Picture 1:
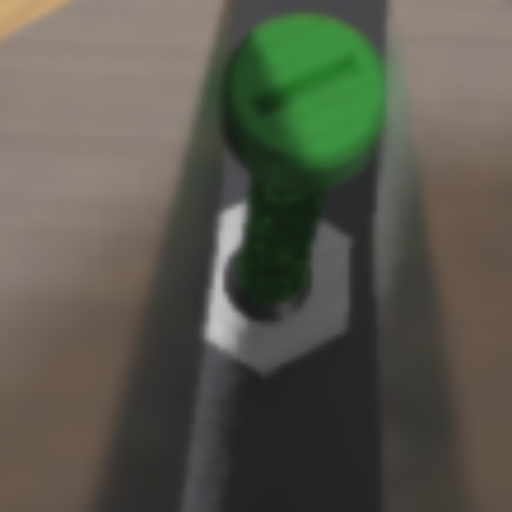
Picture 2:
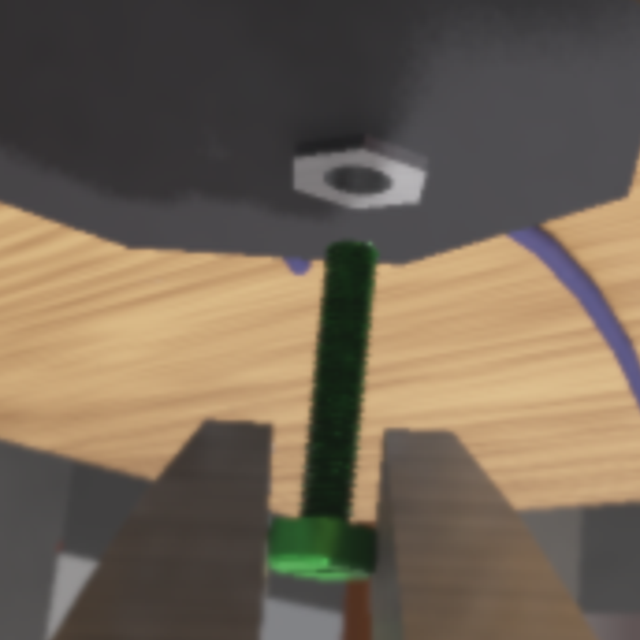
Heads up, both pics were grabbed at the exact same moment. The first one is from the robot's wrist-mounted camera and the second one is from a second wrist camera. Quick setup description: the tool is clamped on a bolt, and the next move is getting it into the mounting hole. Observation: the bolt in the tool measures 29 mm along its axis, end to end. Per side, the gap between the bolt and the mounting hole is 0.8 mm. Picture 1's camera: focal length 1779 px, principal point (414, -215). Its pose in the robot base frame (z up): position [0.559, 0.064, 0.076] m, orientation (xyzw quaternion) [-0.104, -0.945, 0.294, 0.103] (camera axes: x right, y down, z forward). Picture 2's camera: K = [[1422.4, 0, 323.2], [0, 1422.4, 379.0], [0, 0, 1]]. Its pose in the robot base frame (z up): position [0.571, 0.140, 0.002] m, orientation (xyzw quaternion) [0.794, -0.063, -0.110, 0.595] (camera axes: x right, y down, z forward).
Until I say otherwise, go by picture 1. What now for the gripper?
Shift the bolt 2.3 mm away from the camera. Then push it straight in.
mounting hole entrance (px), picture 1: (267, 279)
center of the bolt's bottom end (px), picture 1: (271, 271)
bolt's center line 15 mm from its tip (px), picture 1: (288, 185)
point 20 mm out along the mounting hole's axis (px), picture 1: (288, 169)
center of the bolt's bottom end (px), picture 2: (352, 249)
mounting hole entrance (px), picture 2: (358, 180)
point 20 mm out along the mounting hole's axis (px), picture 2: (337, 386)
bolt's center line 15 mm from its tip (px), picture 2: (336, 409)
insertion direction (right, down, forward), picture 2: [0.10, -0.96, 0.27]
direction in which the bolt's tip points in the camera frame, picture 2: [0.10, -0.96, 0.27]
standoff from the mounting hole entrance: 7.8 mm
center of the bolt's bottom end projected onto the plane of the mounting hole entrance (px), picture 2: (360, 170)
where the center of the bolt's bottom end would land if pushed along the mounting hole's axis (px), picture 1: (264, 309)
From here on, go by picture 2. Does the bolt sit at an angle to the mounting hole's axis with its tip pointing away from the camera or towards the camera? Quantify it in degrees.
0°
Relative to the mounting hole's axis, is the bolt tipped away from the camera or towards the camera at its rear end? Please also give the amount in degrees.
0°
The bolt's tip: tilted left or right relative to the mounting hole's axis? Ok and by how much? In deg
0°
